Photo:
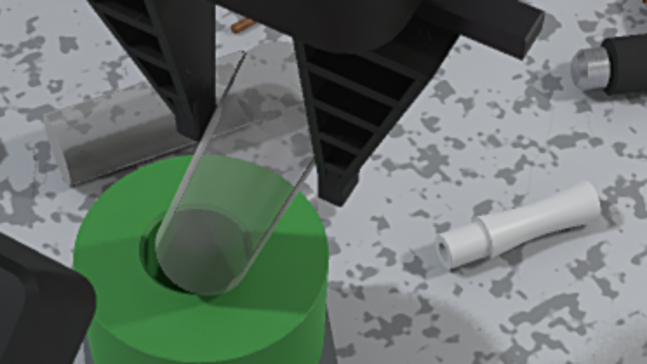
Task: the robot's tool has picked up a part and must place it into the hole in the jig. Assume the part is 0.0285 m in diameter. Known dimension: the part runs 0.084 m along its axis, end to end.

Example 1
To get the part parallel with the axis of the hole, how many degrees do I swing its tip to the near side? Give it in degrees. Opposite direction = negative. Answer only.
9
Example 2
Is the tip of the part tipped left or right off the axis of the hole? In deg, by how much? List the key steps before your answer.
Tip at (201, 253)
50 mm back along its center line: (250, 165)
If it were straight, that would be at (193, 138)
The difference has a component of 54.8 px right
At about 3.82 px/mm, that's 54.8 / 3.82 = 14.3 mm
Its back end leans asin(14.3 / 50) = 17° that way, so its tip points left
Final answer: Left, 17 degrees
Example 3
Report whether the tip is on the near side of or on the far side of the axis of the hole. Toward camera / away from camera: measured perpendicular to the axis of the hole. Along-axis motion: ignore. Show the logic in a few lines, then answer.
Tip at (201, 253), hole at (195, 248)
Gap along the axis ≈ 7.4 mm
Pushed straight in, it lands at (202, 267)
Its miss has a component of 20.3 px to the near side
Scale that way ≈ 2.69 px/mm
Offset = 20.3 / 2.69 = 7.5 mm
Final answer: Near side
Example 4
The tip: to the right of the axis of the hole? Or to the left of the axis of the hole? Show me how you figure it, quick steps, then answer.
Tip at (201, 253), hole at (195, 248)
Gap along the axis ≈ 7.4 mm
Pushed straight in, it lands at (202, 267)
Its miss has a component of 5.2 px right
Scale that way ≈ 3.31 px/mm
Offset = 5.2 / 3.31 = 1.6 mm
Final answer: Right
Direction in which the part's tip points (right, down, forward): [-0.32, 0.33, 0.89]
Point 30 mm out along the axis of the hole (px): (190, 183)
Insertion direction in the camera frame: [-0.02, 0.48, 0.88]
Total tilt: 19 degrees
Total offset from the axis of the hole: 7.7 mm
